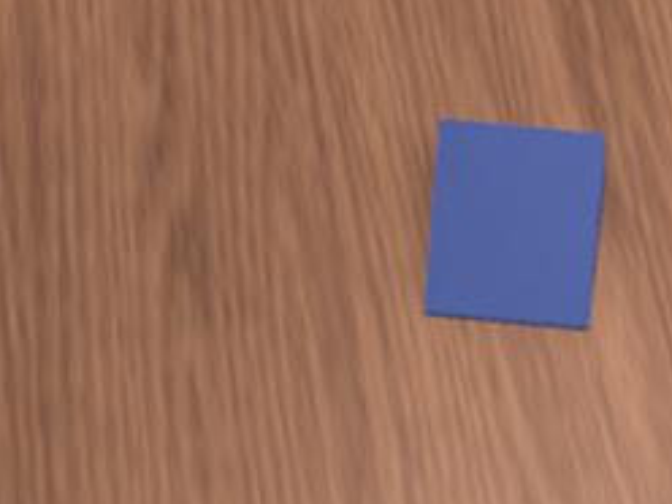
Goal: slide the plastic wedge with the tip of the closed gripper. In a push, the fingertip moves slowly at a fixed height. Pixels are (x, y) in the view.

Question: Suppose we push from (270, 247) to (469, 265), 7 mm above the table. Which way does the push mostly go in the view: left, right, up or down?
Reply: right

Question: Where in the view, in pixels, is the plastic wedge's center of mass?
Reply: (518, 212)

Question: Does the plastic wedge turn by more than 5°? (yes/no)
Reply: yes
